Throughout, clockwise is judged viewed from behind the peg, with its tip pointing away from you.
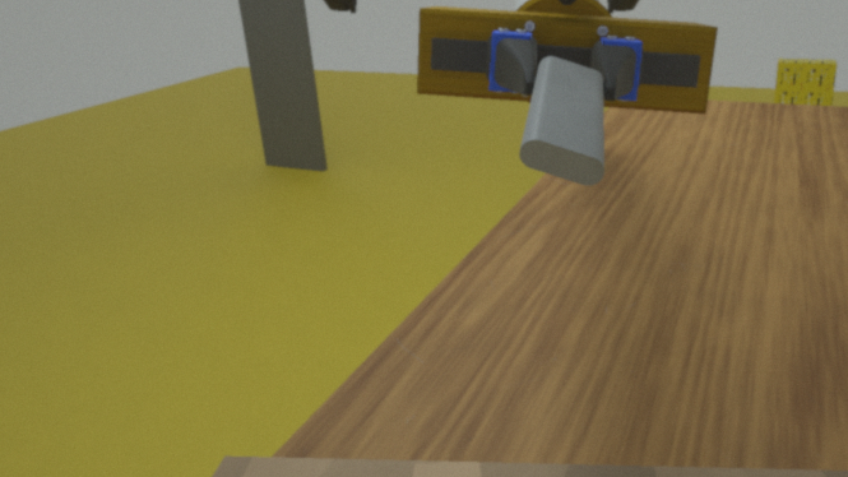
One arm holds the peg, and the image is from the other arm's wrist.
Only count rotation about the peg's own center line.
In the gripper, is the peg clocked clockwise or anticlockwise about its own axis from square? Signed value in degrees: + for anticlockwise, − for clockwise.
14
